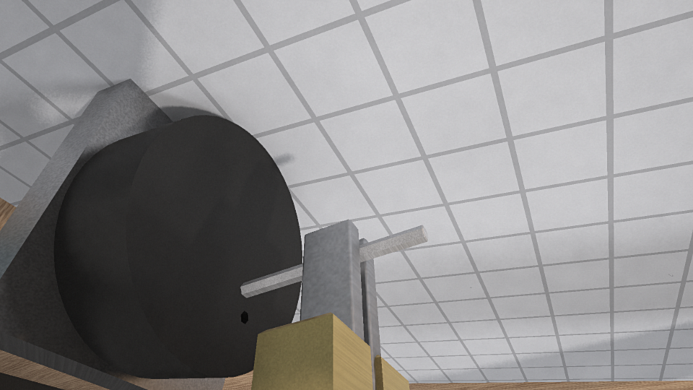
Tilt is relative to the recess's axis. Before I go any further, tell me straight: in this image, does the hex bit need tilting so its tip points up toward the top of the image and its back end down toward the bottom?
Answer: Yes
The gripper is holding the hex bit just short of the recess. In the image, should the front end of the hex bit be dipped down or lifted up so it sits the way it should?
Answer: up
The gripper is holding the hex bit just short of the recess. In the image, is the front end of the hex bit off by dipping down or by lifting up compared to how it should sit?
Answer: down
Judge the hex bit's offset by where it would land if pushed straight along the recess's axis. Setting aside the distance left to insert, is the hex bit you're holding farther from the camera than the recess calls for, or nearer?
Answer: Nearer
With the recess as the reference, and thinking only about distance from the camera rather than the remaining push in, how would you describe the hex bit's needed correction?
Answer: Further from the camera
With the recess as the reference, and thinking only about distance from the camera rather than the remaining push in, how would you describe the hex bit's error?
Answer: Closer to the camera than the target
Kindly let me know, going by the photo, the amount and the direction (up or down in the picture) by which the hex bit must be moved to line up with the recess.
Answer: Down, 7.5 mm
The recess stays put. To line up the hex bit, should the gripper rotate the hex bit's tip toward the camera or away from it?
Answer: Rotate the tip 2° away from the camera.
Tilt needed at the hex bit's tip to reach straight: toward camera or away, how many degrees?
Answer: Away, 2°
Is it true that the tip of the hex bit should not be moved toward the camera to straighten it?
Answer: Yes
